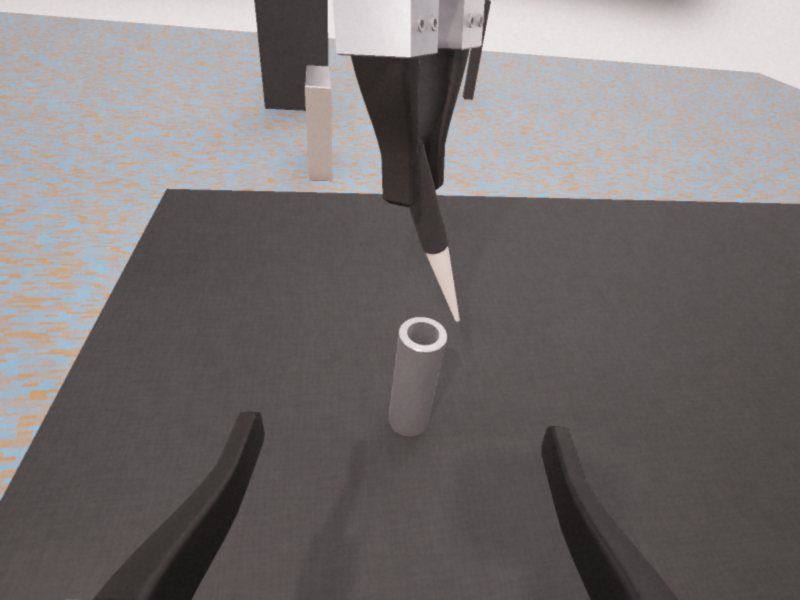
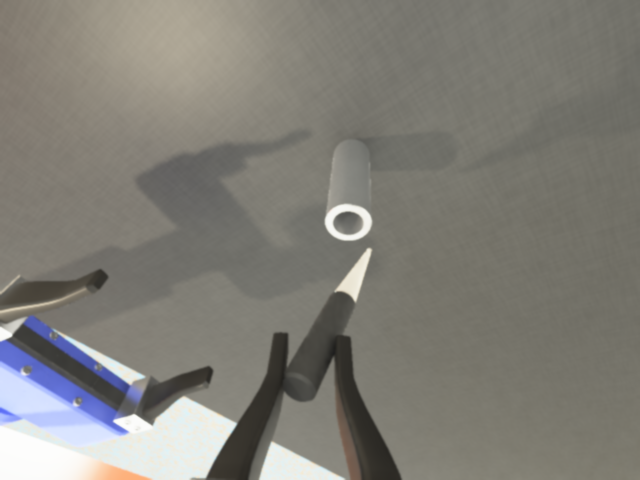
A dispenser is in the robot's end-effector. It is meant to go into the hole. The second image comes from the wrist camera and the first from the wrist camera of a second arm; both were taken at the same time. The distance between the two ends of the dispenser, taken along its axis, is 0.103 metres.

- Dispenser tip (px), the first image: [457, 320]
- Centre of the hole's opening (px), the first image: [423, 333]
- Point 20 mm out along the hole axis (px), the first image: [428, 305]
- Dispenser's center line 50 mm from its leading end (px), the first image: [437, 250]
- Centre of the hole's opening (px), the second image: [348, 223]
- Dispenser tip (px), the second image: [369, 249]
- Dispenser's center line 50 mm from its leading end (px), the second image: [344, 298]
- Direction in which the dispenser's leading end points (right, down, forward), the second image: [0.36, -0.42, 0.84]
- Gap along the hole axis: 7 mm
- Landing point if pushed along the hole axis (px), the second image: [369, 242]
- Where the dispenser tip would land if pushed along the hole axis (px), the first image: [455, 329]

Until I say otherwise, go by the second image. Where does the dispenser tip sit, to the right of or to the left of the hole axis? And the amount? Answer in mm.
Right, 12 mm

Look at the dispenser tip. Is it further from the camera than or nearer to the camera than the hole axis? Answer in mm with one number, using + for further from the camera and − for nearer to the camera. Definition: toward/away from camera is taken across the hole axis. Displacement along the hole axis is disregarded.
+14

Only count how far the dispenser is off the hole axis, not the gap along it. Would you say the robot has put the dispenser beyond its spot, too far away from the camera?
Yes

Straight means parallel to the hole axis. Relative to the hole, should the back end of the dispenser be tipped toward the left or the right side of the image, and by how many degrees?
Toward the right side, 14 degrees

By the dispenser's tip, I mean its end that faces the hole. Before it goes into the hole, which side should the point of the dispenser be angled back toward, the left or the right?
It should be angled back toward the left.

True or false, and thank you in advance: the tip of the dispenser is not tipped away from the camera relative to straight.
False

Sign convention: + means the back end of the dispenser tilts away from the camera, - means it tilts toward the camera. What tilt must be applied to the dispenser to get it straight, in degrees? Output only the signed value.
+17

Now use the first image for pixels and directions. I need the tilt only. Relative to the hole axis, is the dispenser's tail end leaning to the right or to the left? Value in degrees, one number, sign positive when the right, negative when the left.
-19

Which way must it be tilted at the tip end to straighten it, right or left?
left
